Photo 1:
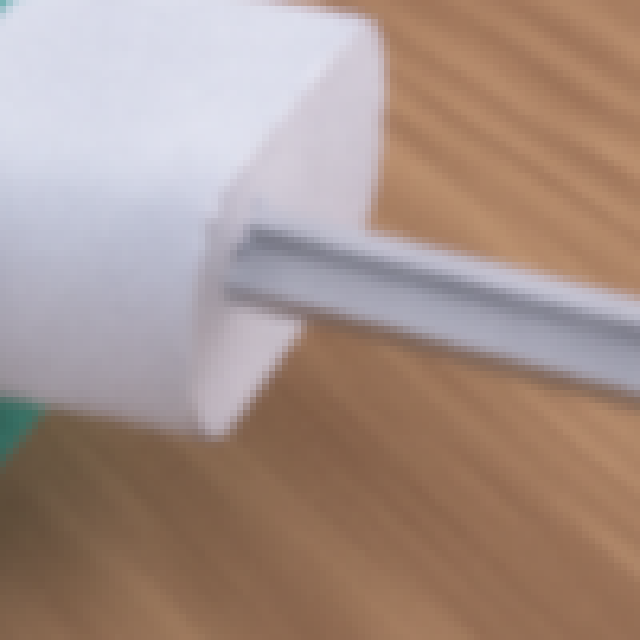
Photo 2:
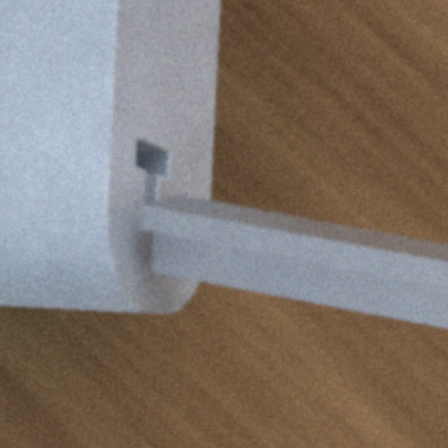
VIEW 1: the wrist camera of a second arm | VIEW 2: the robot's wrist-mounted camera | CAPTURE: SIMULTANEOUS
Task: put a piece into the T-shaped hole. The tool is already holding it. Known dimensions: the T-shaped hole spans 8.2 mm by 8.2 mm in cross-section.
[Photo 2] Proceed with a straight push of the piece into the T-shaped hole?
Not yet. Tilt the piece's tail end 8 deg toward the top of the picture, pivoting on its tip. Twist it 17 deg clockwise, as seen from its tail end. Shift the piece 6 mm toward the top of the picture and 2 mm away from the viewer. Then slide it straight in.
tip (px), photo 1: [245, 263]
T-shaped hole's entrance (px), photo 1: [249, 249]
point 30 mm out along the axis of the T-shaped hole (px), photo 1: [553, 310]
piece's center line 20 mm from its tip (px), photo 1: [441, 314]
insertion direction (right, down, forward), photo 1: [-0.96, -0.22, 0.20]
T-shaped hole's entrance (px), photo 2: [152, 182]
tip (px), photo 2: [158, 234]
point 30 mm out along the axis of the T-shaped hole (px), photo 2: [418, 195]
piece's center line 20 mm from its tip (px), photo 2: [334, 267]
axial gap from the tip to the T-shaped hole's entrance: 2 mm
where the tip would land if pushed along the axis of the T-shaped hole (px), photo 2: [142, 233]
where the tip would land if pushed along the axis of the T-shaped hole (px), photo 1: [226, 260]
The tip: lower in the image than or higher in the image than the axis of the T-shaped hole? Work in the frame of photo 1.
lower
